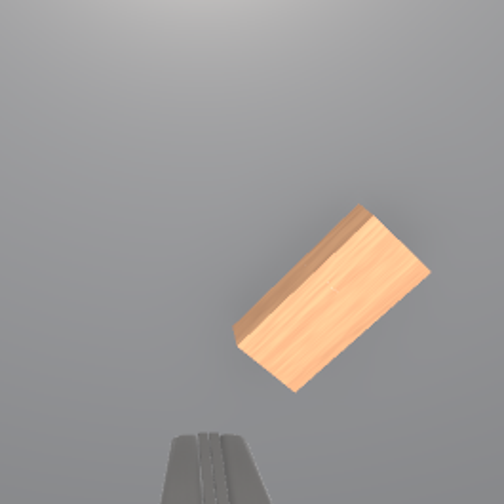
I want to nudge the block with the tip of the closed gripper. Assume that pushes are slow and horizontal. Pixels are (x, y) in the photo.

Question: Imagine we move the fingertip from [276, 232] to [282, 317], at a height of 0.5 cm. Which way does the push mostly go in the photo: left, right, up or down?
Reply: down

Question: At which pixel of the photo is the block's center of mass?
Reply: [325, 301]

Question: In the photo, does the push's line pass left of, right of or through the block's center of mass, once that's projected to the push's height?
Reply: Left of it

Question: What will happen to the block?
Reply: It slides, and turns counterclockwise by about 25° (seen from above).
